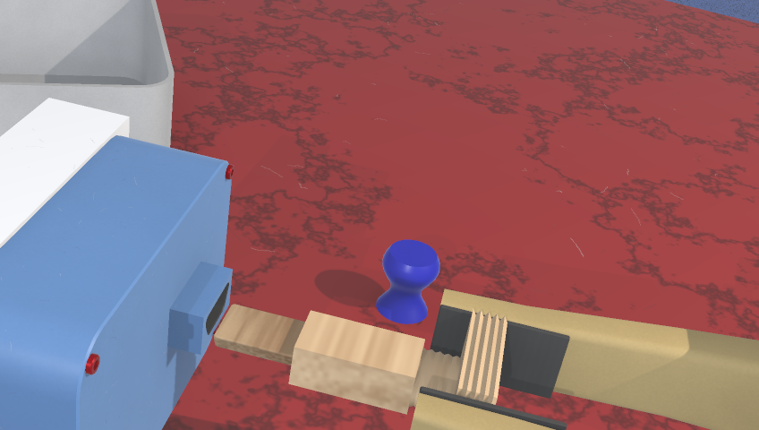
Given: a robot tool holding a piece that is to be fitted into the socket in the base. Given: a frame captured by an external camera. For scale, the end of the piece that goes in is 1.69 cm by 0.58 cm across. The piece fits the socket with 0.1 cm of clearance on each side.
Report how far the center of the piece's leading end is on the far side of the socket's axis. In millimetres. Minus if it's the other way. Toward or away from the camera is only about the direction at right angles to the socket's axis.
+8.3
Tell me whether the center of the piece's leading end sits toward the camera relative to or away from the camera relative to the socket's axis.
Away
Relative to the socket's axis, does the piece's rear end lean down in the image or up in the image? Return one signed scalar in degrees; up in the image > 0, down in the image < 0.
0
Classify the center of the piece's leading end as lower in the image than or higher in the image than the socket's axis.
Lower
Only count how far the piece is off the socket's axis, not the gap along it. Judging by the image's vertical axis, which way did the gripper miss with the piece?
Down
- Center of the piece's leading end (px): (222, 326)
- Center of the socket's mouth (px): (217, 310)
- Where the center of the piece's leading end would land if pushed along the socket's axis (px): (219, 326)
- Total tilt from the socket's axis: 0°
